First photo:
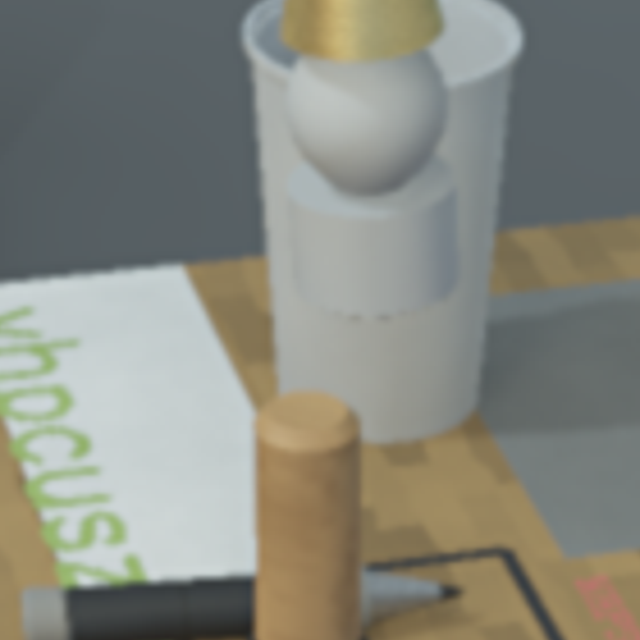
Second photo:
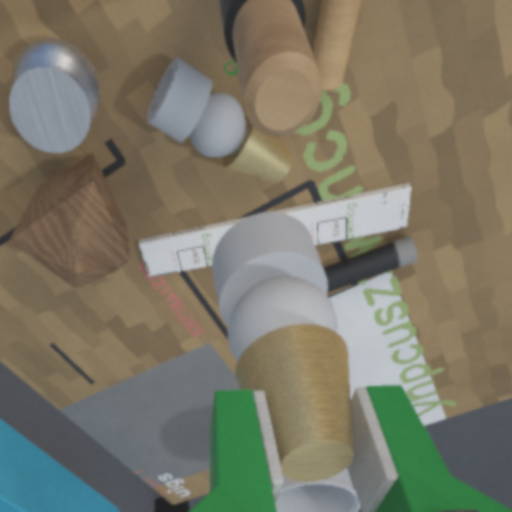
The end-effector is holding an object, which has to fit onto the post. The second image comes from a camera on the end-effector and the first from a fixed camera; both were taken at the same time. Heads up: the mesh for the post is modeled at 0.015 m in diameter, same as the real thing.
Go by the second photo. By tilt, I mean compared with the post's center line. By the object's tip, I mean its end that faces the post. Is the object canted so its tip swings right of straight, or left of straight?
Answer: Left
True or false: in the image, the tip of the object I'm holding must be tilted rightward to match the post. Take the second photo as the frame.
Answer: True
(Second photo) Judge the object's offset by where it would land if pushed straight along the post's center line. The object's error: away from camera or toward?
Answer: Away from the camera.
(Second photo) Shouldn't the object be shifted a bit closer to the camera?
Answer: Yes
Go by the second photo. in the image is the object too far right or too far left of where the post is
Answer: too far left
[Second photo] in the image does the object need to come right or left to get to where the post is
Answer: right
